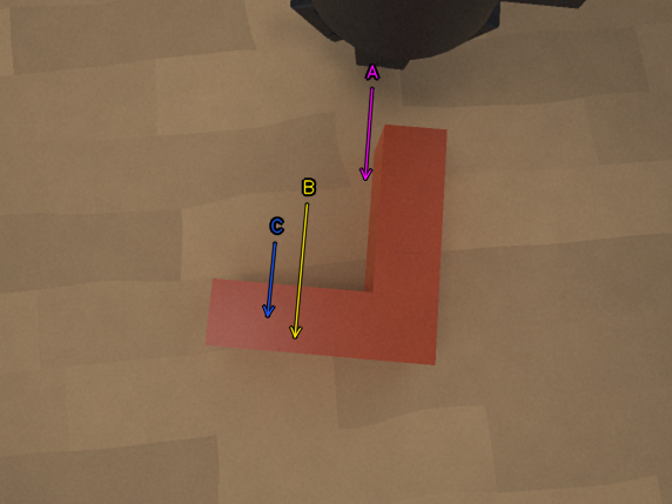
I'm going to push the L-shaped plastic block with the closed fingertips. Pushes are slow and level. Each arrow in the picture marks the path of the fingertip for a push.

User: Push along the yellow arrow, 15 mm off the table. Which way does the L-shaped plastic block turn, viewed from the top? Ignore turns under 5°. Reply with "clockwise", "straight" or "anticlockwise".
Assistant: anticlockwise
